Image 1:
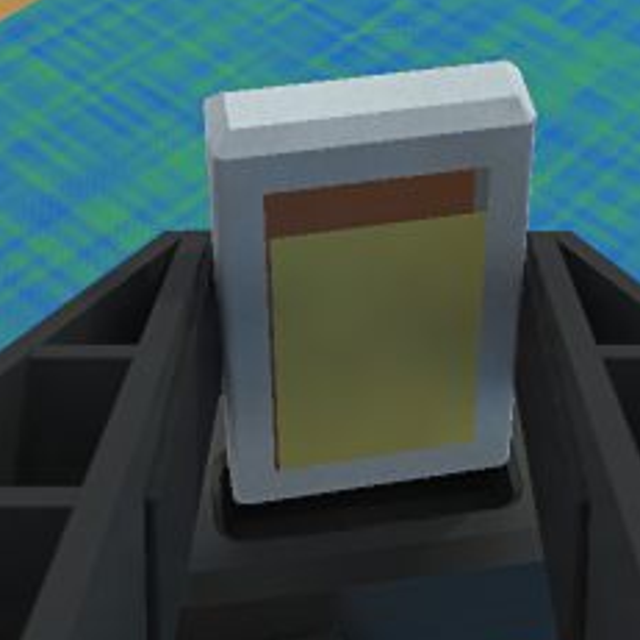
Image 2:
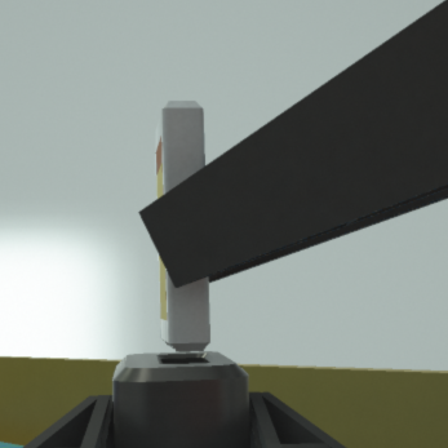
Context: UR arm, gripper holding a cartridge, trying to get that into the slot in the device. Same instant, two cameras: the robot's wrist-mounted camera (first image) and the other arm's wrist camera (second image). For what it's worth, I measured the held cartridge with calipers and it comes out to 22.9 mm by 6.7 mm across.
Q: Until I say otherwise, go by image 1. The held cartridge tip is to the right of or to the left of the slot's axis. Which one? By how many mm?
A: Right, 0.1 mm

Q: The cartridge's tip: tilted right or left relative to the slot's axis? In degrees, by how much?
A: 0.0 deg

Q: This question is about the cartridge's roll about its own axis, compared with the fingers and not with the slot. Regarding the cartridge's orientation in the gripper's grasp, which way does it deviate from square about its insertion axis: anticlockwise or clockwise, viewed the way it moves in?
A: Anticlockwise

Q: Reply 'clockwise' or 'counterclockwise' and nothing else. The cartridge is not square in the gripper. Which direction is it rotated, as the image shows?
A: counterclockwise

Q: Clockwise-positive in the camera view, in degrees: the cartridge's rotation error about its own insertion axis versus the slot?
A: -1.8°

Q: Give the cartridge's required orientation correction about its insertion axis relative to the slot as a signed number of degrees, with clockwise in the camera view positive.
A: 1.8°
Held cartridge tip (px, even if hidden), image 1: [367, 462]
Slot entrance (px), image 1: [366, 478]
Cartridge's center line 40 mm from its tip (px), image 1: [369, 96]
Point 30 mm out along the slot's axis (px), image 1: [367, 219]
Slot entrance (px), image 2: [185, 358]
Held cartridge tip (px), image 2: [184, 348]
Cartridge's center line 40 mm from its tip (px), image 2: [177, 115]
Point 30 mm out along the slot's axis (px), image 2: [180, 183]
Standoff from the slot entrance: 1.7 mm
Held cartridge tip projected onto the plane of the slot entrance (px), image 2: [184, 358]
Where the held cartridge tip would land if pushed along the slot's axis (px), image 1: [367, 475]

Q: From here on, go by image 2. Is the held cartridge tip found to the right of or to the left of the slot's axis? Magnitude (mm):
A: Left, 0.2 mm
